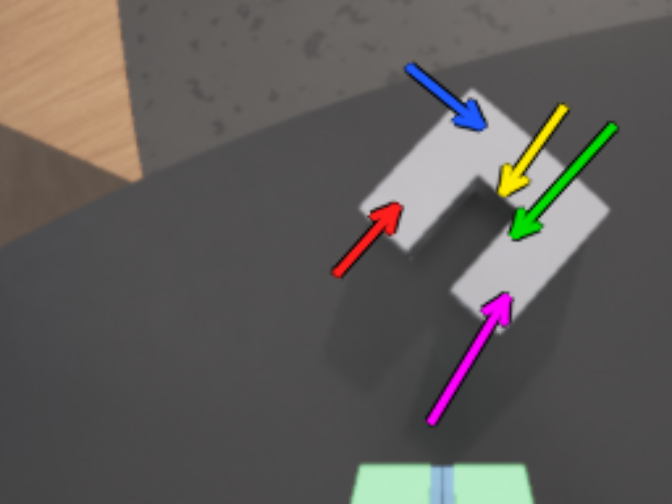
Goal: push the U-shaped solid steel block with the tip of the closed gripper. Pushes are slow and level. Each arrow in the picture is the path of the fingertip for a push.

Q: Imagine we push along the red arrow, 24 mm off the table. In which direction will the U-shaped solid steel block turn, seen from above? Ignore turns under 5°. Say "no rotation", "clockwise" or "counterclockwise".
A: clockwise
